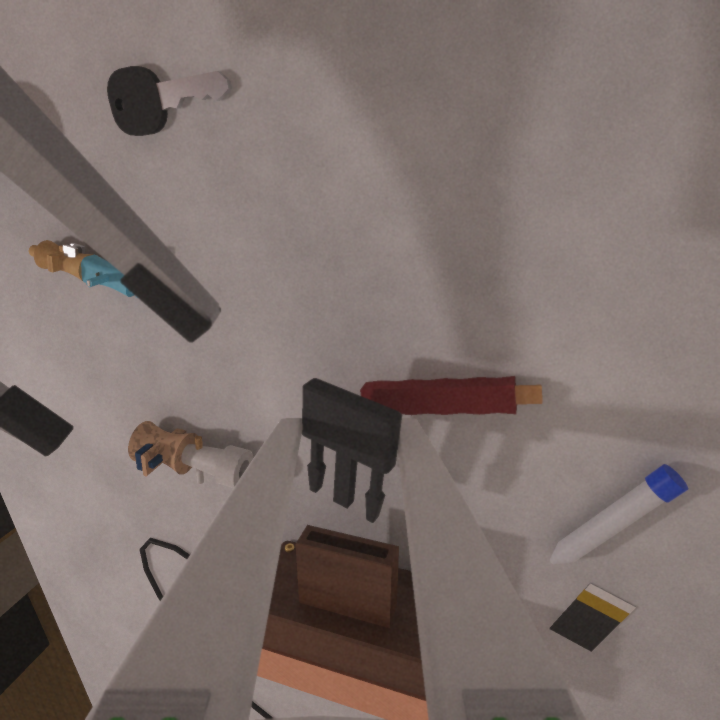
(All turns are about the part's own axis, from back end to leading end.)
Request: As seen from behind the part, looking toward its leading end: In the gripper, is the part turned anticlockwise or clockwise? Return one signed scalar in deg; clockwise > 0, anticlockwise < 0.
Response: 32

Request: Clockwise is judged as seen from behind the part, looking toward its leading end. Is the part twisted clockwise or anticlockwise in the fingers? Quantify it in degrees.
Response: Clockwise, 32 degrees
